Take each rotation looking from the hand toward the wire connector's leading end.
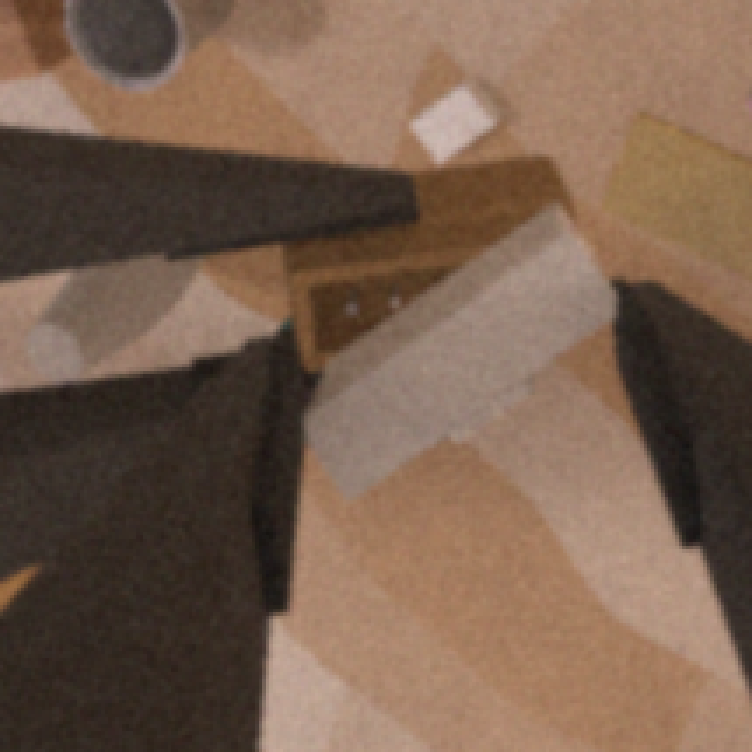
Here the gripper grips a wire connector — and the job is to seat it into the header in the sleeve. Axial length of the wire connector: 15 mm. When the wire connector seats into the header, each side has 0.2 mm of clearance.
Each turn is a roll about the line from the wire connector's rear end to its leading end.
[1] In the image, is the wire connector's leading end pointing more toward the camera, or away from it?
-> Away
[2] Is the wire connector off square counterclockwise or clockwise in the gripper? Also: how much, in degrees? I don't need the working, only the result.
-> Counterclockwise, 28 degrees
